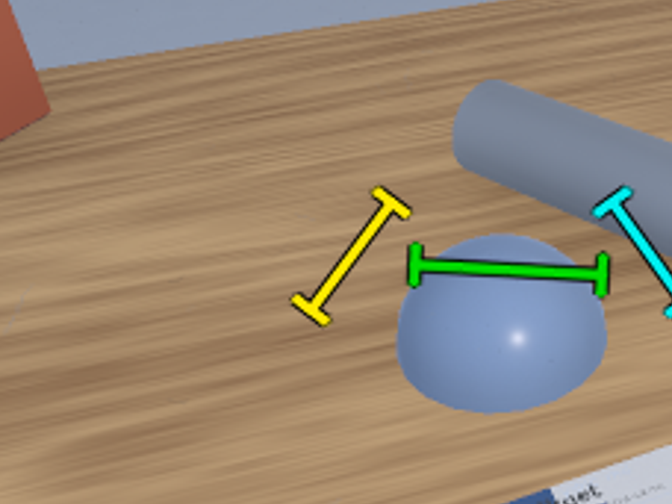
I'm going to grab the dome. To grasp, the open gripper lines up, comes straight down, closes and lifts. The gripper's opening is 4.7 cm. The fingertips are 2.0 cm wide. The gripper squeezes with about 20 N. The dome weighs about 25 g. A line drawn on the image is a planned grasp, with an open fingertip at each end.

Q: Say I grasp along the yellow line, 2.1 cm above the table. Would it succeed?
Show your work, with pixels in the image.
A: Open fingertips: (310, 310) and (391, 202)
Way in: clear.
Between the pads: nothing. They close 1.1 cm to the side of it.
Answer: No
